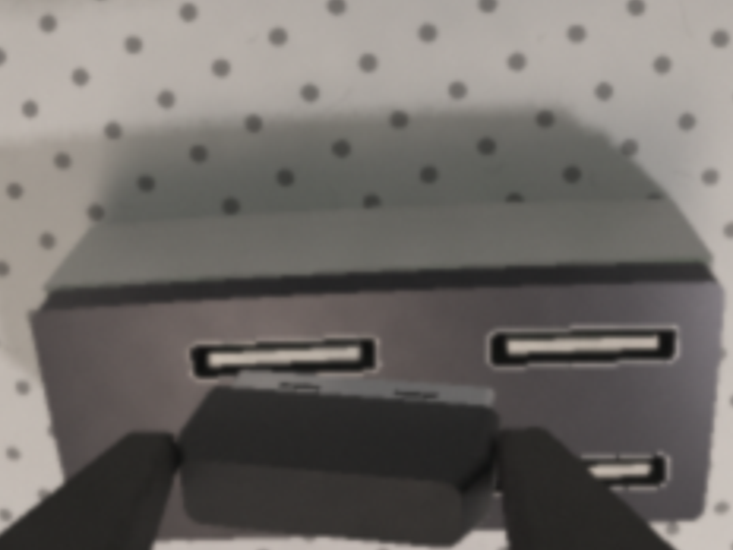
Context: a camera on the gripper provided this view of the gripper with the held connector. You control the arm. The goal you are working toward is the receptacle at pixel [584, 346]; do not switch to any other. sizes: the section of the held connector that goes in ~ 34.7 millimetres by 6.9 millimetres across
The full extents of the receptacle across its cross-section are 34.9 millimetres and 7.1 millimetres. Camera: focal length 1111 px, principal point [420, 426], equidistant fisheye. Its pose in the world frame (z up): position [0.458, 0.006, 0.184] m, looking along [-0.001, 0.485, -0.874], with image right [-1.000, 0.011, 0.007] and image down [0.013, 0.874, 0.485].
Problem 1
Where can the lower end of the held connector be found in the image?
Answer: [364, 400]

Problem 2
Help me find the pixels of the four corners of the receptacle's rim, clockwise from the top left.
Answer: [489, 332], [677, 326], [675, 360], [489, 367]

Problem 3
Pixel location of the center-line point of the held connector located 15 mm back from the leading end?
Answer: [337, 459]

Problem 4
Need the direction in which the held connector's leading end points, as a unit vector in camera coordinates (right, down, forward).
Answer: [0.17, -0.49, 0.85]

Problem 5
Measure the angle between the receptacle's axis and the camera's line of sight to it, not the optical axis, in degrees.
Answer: 26

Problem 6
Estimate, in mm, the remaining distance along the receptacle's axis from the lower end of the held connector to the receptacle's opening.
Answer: 54 mm

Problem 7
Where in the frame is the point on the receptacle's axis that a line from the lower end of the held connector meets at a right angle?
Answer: [635, 506]

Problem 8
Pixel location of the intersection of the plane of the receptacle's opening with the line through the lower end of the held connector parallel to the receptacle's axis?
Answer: [376, 258]

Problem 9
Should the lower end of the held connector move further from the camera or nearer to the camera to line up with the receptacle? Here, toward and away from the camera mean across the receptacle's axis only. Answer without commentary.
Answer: Further

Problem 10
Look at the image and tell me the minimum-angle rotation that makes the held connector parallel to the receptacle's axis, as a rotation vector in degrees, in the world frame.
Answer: [1, -10, 0]

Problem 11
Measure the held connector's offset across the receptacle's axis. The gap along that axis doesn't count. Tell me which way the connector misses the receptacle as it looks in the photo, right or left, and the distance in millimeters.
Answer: Left, 35 millimeters

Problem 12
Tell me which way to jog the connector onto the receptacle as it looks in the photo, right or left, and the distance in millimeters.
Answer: Right, 35 millimeters

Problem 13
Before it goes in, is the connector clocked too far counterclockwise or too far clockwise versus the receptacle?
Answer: clockwise

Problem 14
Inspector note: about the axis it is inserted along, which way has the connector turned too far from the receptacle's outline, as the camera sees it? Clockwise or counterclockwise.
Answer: clockwise

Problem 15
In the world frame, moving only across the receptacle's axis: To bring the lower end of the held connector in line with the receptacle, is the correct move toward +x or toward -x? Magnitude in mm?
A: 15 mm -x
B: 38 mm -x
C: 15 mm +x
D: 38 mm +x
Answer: B

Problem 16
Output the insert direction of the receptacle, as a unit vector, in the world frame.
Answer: [0.00, 0.00, -1.00]
